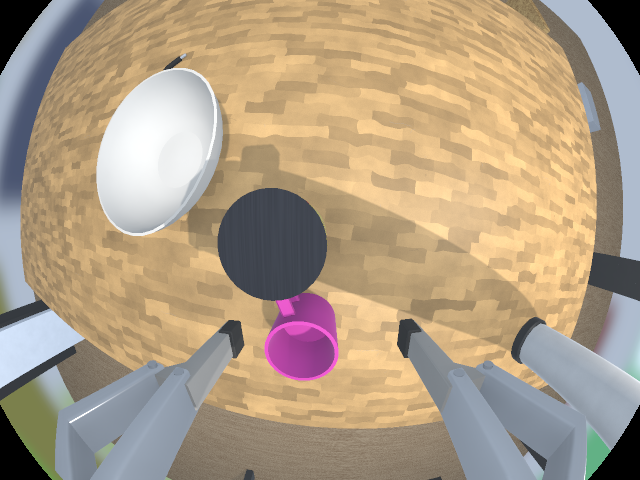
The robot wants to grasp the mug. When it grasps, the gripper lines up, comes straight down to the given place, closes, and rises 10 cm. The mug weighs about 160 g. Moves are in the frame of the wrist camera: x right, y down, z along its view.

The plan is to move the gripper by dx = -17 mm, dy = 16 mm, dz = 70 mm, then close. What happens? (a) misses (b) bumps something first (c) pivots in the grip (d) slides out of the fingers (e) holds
d

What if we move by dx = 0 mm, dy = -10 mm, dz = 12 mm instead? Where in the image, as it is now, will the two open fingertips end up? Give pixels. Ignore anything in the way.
[247, 312] and [393, 311]

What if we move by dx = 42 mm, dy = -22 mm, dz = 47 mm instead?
[314, 284] and [428, 279]

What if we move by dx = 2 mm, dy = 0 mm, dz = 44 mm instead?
[263, 311] and [382, 310]

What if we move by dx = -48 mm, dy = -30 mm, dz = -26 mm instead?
[146, 287] and [314, 298]

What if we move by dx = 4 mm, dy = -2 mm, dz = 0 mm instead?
[249, 331] and [404, 329]

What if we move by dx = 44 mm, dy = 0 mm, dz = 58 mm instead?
[317, 307] and [423, 302]

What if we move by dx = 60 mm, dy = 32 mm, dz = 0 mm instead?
[342, 380] and [468, 361]

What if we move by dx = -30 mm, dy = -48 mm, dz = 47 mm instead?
[223, 250] and [340, 248]
